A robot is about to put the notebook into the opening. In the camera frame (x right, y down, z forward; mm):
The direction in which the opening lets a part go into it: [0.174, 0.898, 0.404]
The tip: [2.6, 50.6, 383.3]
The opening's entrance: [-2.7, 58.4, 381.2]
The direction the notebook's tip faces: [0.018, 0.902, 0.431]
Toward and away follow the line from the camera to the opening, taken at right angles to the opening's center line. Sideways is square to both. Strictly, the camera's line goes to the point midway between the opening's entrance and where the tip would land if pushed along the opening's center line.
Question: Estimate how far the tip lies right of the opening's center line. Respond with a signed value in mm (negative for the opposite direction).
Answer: +6.9
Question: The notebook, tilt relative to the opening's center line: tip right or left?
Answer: Left
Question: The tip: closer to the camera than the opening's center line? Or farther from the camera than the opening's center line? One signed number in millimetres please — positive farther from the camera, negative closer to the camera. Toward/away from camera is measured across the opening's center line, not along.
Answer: +4.4
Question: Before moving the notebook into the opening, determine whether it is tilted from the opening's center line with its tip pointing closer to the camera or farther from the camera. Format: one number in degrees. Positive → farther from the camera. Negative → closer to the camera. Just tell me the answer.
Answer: +2
